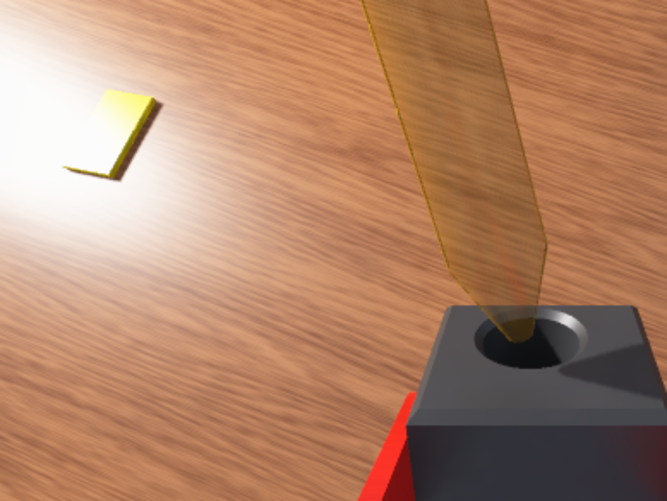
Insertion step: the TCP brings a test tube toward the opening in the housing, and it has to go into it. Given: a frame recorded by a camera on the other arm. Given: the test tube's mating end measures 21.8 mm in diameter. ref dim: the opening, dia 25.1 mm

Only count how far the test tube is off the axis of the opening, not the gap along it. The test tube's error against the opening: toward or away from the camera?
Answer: Toward
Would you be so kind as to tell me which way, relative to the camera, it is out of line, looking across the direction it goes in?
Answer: Toward the camera
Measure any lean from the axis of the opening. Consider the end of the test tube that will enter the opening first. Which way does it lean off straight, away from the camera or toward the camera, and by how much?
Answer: Toward the camera, 3°
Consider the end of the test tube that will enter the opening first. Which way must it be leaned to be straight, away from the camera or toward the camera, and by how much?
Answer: Away from the camera, 3°
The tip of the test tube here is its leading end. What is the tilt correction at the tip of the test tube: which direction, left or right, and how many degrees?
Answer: Left, 13°
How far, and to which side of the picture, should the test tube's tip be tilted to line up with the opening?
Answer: 13° to the left
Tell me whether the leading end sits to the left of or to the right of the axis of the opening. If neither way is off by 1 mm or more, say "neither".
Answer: Left
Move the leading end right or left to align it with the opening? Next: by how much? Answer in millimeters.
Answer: Right, 2 mm
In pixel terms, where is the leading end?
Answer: (521, 336)
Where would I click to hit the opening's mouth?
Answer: (531, 335)
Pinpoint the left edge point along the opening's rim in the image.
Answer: (482, 336)
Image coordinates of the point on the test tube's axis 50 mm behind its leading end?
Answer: (456, 112)
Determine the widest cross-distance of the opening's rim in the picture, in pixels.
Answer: 98 px
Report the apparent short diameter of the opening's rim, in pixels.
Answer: 52 px
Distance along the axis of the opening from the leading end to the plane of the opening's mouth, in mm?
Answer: 9 mm
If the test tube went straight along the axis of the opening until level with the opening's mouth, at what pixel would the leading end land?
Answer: (521, 369)
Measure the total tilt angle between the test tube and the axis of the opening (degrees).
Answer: 14°
